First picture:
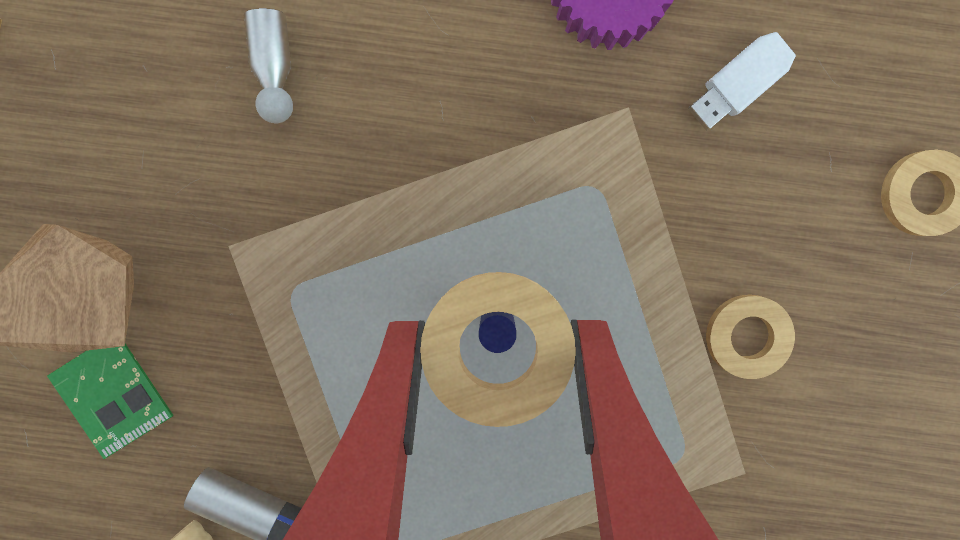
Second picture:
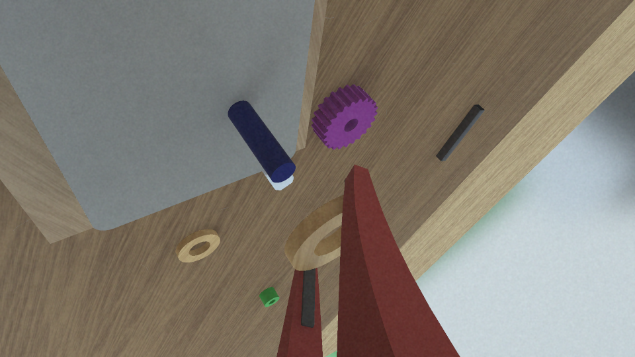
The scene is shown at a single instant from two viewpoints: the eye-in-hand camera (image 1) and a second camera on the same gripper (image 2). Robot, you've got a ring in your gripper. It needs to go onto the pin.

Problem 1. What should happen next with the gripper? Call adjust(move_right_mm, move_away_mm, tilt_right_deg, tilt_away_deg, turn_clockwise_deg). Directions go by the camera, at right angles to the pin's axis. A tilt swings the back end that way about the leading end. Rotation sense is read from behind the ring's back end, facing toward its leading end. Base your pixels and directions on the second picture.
adjust(-1.6, -1.5, 0, 0, 0)
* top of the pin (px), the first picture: [497, 334]
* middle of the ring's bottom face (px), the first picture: [497, 346]
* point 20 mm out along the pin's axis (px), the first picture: [497, 348]
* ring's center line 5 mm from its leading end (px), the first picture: [497, 350]
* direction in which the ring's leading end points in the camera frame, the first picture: [0.01, -0.08, 1.00]
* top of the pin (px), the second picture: [283, 172]
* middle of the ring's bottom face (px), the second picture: [327, 226]
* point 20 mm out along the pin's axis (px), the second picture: [311, 211]
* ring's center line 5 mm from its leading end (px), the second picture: [334, 237]
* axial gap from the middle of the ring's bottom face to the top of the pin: 27.7 mm
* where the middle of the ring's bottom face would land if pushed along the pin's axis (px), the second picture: [288, 172]
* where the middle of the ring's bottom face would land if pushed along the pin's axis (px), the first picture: [497, 326]
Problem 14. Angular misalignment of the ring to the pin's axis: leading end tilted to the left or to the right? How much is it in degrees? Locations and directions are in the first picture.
0.0 deg
